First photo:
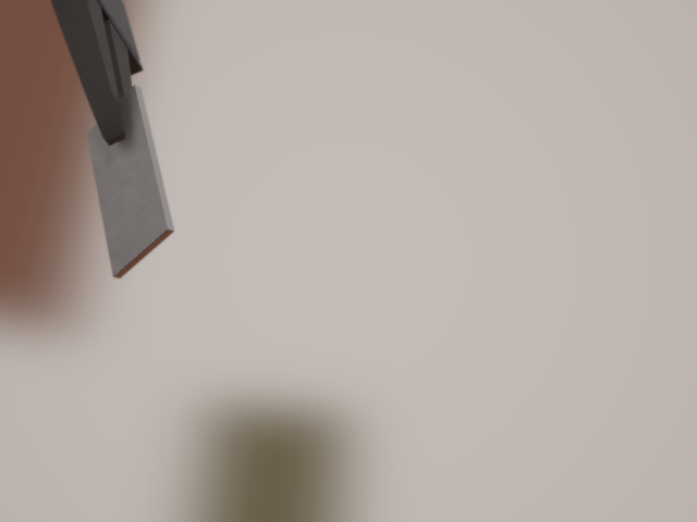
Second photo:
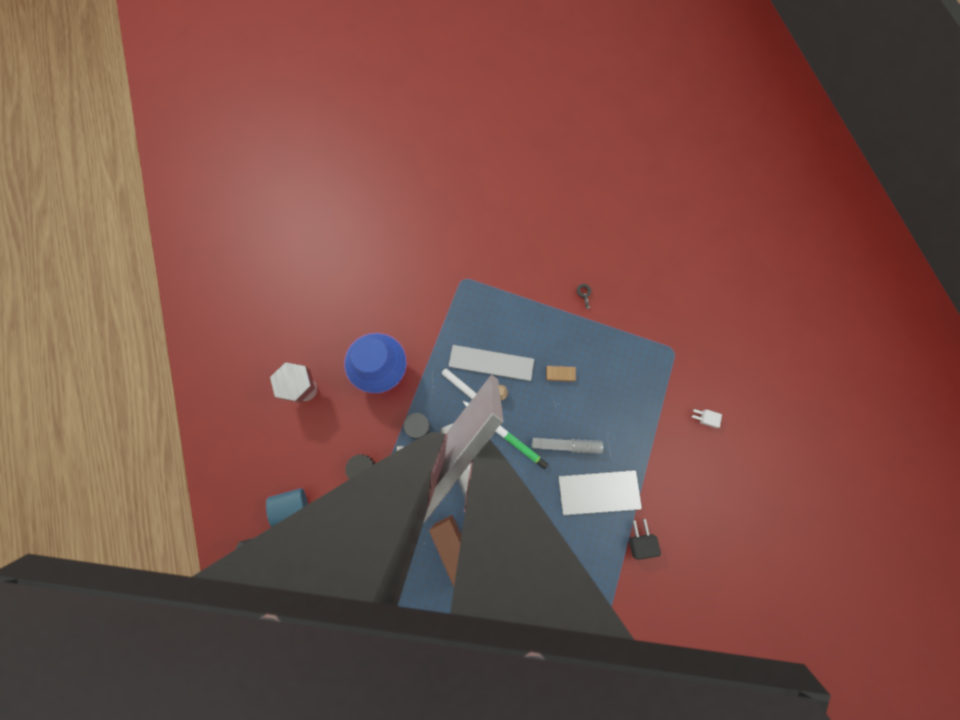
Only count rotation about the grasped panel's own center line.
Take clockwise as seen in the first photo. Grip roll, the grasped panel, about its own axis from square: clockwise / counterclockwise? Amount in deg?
Counterclockwise, 30°
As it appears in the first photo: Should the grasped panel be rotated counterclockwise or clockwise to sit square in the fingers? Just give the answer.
Clockwise
